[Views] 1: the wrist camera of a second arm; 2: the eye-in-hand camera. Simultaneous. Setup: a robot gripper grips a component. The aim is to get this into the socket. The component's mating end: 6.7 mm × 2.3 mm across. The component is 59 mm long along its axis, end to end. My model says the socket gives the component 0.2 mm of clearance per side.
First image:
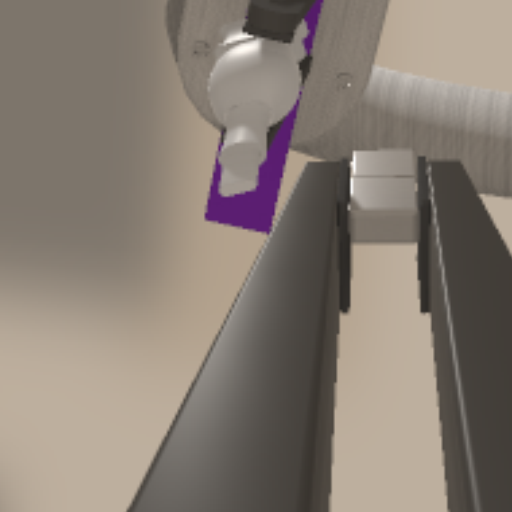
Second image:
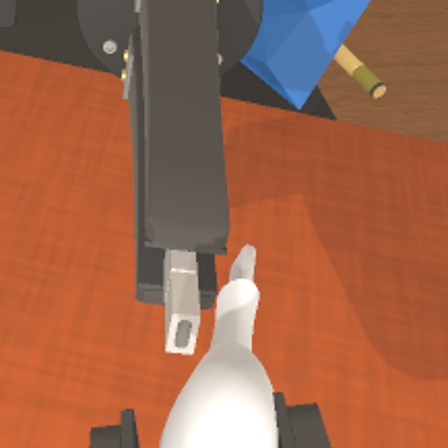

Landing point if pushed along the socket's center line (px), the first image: [233, 203]
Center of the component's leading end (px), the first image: [237, 188]
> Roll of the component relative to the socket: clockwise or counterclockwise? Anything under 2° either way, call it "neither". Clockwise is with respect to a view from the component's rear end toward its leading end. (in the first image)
Clockwise
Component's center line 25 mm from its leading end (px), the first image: [249, 112]
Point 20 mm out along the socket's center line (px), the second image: [187, 430]
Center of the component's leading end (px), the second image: [243, 259]
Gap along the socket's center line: 6.3 mm
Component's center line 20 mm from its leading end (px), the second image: [230, 348]
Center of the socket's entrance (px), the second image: [182, 334]
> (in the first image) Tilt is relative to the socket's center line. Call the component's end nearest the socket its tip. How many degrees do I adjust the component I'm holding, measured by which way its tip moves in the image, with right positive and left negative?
-2.8°
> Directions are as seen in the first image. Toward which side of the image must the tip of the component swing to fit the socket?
Left
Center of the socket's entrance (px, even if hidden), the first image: [383, 165]
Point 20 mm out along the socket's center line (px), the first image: [383, 124]
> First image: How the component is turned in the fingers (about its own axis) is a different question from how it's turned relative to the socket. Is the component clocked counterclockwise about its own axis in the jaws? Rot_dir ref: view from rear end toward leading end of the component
No
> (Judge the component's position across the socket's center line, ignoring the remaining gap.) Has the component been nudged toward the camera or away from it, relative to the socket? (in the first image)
Away from it
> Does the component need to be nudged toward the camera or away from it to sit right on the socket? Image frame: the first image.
Toward it
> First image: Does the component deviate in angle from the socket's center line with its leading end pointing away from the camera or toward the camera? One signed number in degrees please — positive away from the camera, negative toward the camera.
11.4
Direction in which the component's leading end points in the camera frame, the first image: [0.09, 0.55, -0.83]
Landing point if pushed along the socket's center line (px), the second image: [239, 233]
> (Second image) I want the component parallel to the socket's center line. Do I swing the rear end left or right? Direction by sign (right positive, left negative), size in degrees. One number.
11.2
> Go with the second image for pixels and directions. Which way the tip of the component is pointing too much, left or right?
It points too much to the right.
